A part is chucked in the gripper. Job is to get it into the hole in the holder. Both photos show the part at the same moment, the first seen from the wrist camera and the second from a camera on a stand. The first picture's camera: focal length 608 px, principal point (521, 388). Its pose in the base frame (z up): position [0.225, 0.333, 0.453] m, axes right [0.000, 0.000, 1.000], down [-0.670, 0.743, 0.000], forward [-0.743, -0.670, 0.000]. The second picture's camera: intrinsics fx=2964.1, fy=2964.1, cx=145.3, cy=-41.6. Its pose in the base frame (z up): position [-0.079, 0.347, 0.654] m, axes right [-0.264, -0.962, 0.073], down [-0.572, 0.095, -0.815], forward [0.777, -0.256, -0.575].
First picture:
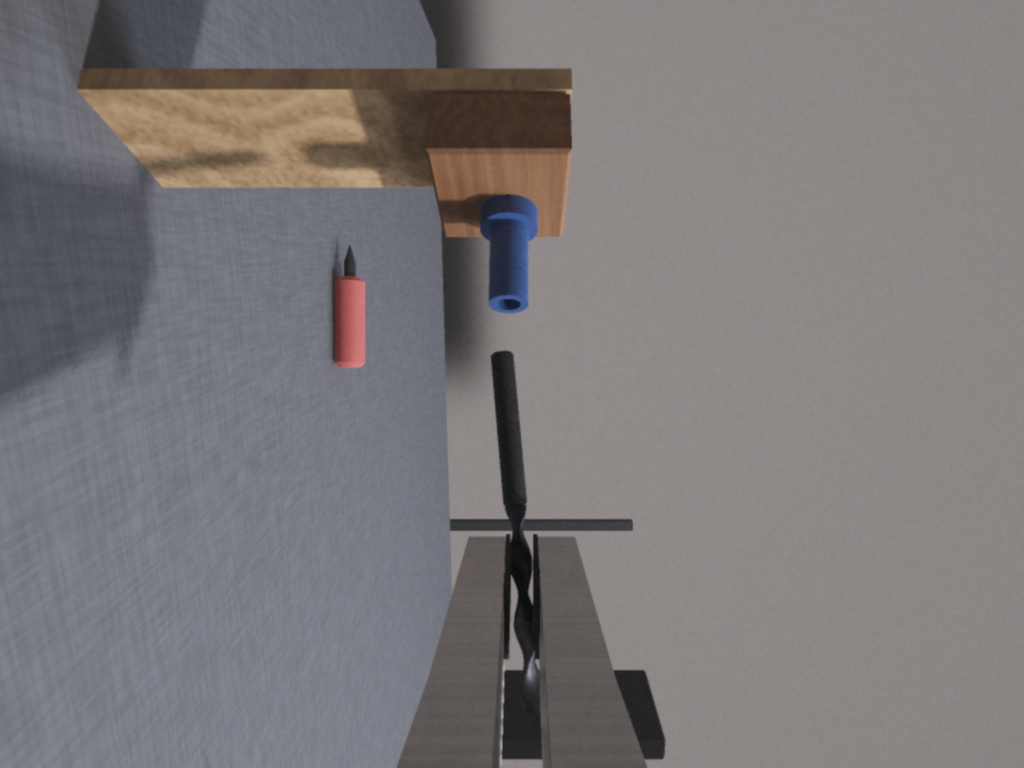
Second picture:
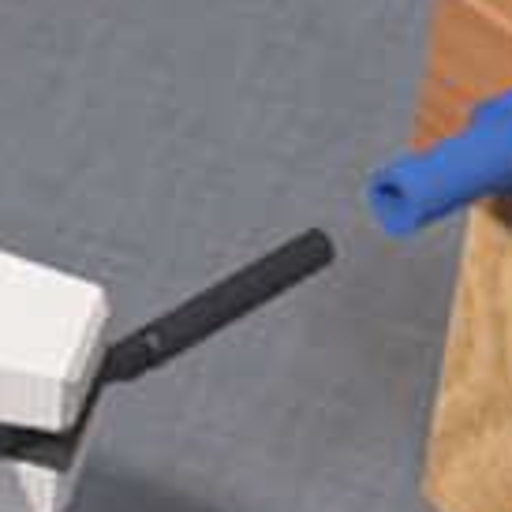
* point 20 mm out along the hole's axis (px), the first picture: (507, 402)
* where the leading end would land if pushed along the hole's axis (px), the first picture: (502, 304)
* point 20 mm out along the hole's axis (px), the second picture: (252, 271)
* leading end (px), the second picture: (321, 245)
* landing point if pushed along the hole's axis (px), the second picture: (391, 211)
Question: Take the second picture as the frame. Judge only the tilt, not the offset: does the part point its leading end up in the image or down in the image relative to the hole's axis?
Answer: up
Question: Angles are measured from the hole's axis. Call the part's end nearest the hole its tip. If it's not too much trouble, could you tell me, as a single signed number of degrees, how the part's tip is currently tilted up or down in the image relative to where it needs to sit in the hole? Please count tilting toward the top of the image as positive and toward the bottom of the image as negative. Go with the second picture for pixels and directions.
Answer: +3°
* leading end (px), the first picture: (501, 353)
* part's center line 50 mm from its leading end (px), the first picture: (526, 630)
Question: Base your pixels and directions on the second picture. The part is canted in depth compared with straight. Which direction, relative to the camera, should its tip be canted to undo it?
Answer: Toward the camera
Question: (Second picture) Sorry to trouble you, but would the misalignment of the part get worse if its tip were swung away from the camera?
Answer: Yes
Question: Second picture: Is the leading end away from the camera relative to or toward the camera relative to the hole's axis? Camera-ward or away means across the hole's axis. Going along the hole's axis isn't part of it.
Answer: away
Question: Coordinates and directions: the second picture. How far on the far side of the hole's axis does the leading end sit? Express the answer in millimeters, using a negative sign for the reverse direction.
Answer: 0.9
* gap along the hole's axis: 10.1 mm
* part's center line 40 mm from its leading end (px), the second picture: (63, 398)
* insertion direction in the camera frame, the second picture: [0.78, -0.31, 0.54]
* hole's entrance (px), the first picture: (508, 304)
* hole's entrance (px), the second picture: (392, 202)
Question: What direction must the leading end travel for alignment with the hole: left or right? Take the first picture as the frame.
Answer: right
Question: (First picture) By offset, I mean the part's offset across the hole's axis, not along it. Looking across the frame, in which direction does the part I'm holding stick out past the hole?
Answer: To the left.
